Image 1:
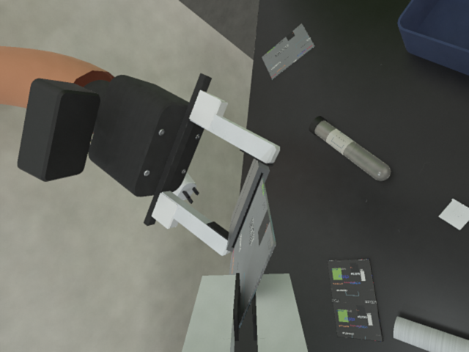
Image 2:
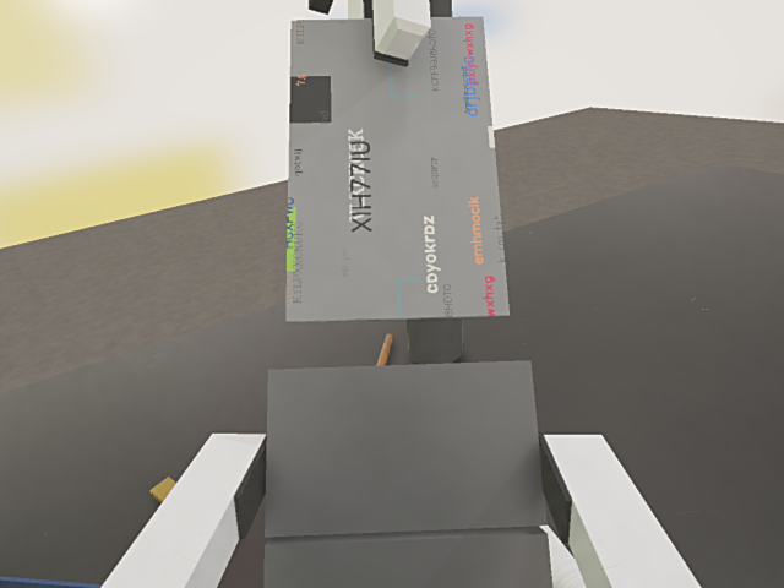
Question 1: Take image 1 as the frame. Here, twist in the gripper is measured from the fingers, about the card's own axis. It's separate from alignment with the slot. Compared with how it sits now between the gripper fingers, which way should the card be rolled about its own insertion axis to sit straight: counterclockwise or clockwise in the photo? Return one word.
counterclockwise

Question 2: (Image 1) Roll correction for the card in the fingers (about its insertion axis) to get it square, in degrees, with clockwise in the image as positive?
-23°
